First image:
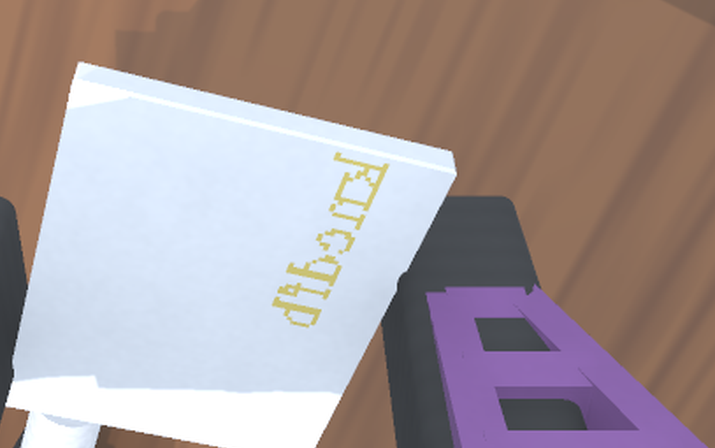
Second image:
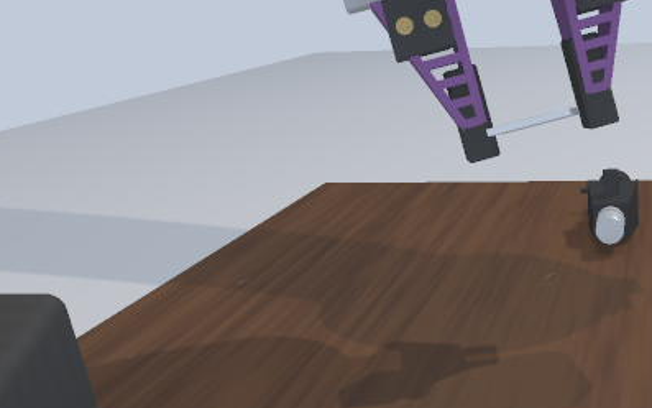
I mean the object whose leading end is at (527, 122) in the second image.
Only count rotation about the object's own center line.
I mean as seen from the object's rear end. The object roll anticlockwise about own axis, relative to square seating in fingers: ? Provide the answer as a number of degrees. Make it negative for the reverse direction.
1
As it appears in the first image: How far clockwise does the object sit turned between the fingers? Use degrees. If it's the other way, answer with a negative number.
1
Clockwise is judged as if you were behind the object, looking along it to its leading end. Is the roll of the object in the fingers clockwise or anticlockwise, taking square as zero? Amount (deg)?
anticlockwise, 1 degree
